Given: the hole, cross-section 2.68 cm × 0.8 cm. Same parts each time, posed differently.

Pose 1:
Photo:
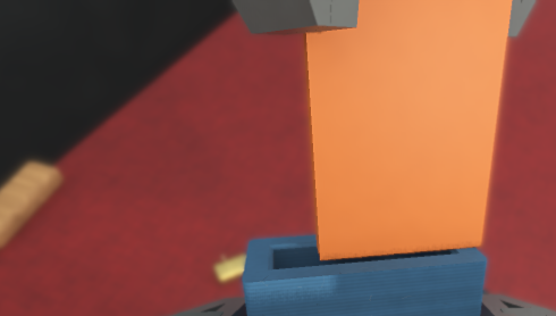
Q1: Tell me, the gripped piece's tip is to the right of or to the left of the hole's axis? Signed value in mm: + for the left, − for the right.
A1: -5.6

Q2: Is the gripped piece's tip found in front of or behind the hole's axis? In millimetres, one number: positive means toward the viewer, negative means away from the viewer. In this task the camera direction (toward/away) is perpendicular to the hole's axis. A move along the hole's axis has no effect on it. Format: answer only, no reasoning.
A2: -0.7

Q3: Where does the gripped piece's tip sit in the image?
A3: (398, 246)

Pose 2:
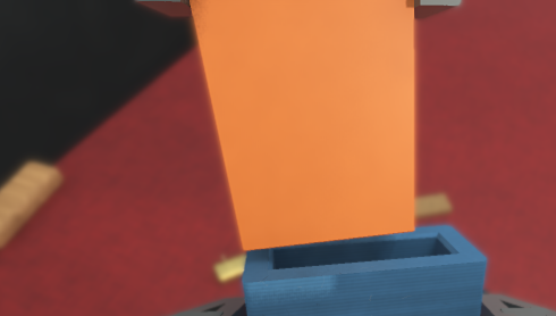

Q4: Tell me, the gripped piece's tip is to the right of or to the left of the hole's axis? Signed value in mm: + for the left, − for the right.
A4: 4.8

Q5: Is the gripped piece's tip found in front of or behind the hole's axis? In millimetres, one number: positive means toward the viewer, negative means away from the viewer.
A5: 0.2

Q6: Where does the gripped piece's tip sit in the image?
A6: (329, 234)

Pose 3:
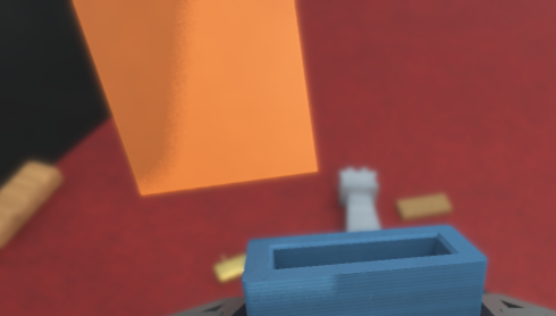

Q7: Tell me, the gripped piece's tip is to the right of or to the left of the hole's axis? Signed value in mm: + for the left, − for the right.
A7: 18.1

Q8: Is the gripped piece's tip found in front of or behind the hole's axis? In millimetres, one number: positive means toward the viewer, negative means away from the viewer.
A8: -6.0

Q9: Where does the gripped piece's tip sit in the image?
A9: (233, 179)

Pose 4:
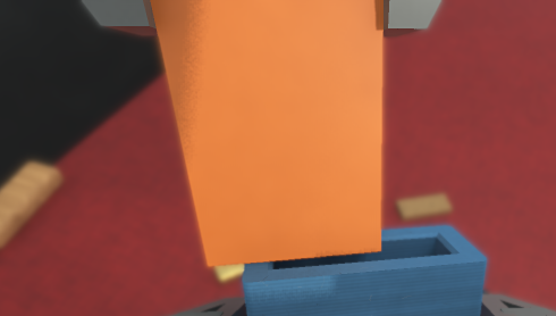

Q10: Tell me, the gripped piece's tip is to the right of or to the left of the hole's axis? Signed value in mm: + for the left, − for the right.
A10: 9.9

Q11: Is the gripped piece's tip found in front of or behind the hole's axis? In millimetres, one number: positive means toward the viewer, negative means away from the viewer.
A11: 0.5

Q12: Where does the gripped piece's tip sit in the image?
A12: (296, 251)

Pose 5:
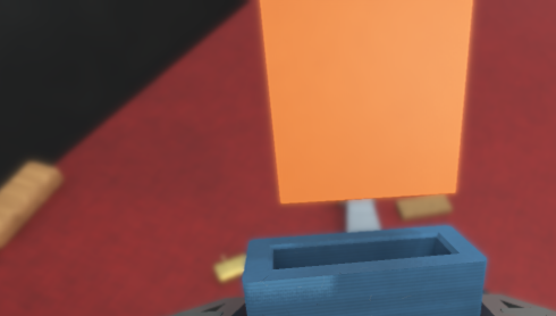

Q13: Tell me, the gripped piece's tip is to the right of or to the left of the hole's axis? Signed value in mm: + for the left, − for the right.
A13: -0.9

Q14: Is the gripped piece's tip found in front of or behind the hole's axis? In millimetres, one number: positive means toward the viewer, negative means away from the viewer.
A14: 0.0

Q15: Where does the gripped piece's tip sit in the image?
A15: (367, 193)

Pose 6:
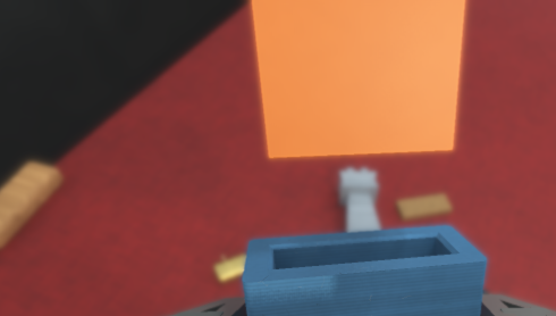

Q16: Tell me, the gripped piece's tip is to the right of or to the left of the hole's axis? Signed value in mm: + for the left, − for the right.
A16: 0.0

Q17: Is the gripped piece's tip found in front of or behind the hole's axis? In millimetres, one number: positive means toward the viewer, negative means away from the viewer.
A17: 0.0

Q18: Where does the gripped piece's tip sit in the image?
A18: (360, 151)

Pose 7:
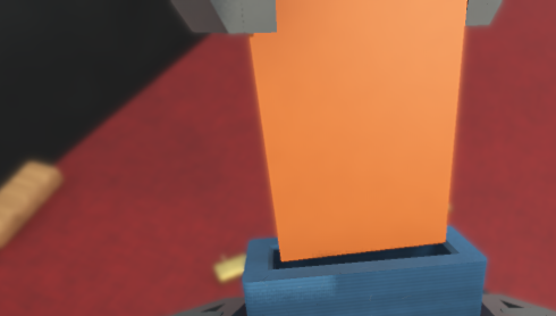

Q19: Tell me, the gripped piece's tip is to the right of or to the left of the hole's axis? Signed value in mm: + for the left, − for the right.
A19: -0.1

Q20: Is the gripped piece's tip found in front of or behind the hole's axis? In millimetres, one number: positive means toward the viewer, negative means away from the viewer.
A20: -0.4

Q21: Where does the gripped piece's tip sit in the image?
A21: (362, 243)

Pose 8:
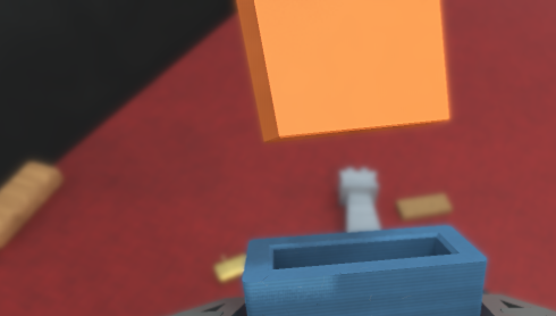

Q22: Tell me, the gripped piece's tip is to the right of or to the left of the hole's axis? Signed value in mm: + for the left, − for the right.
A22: -0.3

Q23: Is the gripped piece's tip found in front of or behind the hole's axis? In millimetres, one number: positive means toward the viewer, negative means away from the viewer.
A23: 2.4

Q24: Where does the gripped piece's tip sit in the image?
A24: (362, 131)
